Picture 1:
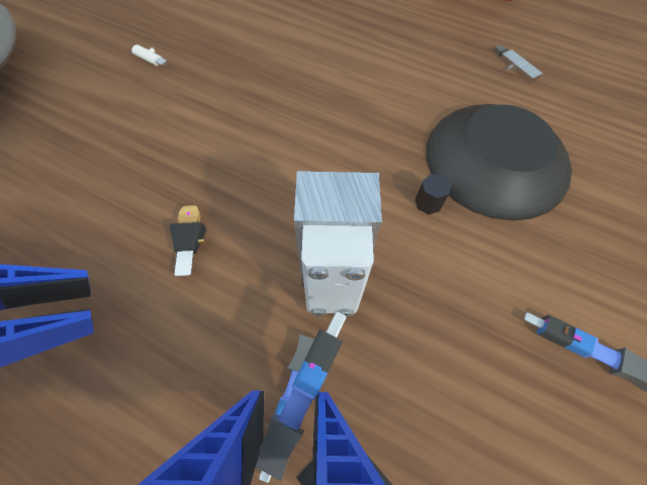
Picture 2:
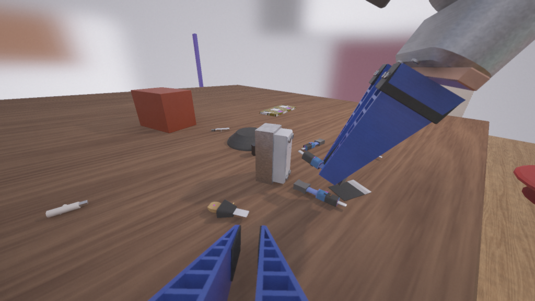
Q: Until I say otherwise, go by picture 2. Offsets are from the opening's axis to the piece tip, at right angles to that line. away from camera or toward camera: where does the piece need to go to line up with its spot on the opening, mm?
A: toward camera, 0.7 mm
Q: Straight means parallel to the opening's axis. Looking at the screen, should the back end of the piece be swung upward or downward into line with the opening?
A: upward
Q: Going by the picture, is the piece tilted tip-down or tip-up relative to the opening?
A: tip-up
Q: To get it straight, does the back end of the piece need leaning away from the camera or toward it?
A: Away from the camera
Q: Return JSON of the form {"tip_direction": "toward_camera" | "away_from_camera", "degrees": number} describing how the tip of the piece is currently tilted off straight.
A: {"tip_direction": "away_from_camera", "degrees": 19}
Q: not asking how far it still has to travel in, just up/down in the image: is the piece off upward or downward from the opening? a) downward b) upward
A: a
